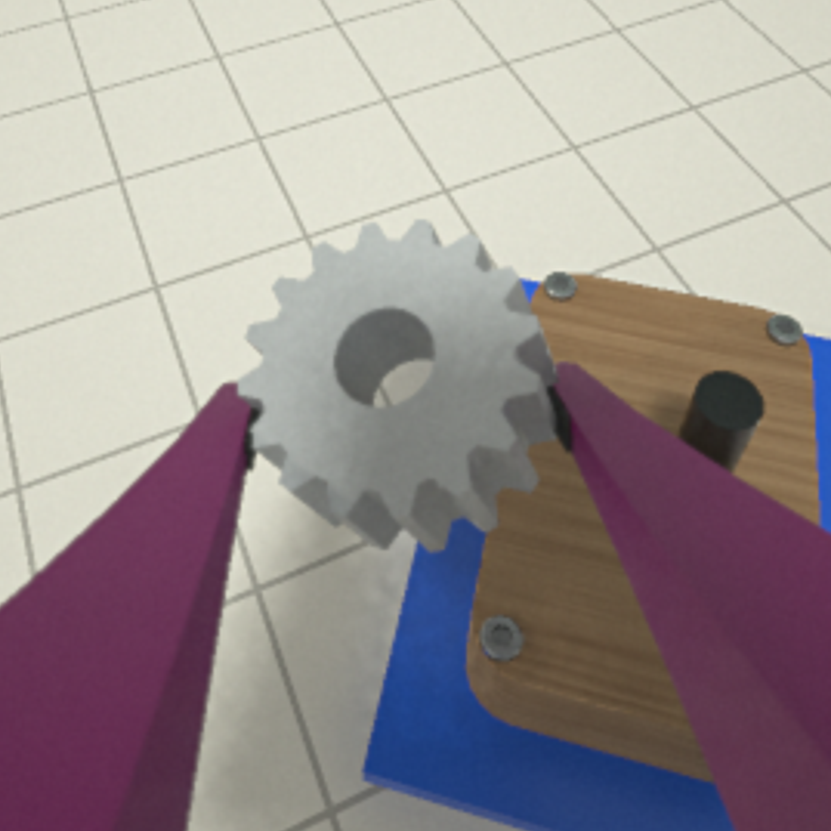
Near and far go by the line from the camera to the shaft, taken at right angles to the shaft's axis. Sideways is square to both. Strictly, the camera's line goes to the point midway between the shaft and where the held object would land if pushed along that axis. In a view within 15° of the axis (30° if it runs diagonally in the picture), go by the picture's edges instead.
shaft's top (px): (729, 399)
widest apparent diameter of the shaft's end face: 73 px
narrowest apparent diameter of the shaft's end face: 55 px
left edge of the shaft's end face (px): (695, 389)
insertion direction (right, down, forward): [0.02, 0.70, 0.72]
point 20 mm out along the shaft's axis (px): (766, 320)
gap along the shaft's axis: 13 mm
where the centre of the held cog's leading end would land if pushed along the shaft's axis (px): (417, 451)
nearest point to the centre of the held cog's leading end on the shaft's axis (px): (752, 350)
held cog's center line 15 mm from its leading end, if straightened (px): (419, 340)

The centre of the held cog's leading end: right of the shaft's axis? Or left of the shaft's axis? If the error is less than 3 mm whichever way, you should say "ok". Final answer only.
left

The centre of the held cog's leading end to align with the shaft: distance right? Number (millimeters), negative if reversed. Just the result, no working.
40

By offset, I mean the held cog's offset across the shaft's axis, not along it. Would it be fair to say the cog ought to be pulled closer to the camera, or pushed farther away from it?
pushed

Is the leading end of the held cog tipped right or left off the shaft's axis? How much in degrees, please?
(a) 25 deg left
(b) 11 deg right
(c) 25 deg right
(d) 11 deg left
b

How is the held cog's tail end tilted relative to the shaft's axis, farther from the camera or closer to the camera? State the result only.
closer

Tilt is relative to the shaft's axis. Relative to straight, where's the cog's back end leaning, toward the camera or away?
It's leaning toward the camera.
